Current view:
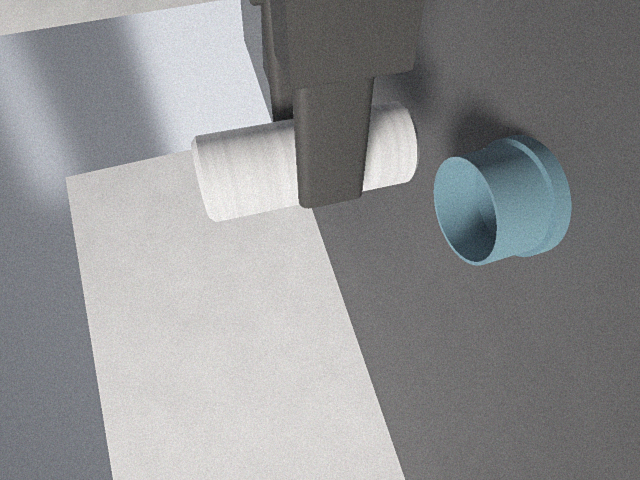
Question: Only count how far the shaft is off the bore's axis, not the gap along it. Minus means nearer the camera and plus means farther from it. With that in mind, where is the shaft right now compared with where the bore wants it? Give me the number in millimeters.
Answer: +25 mm
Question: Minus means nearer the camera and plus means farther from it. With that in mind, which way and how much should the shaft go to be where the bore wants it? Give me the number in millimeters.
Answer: -25 mm
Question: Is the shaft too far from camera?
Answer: Yes
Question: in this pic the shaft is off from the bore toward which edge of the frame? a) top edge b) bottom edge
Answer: a
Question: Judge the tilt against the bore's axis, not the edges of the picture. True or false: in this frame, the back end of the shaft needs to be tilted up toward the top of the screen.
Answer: False
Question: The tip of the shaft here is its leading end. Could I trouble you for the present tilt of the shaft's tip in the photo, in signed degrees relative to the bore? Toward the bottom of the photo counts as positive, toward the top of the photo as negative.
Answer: +3°
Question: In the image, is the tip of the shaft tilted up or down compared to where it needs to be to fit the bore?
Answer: down
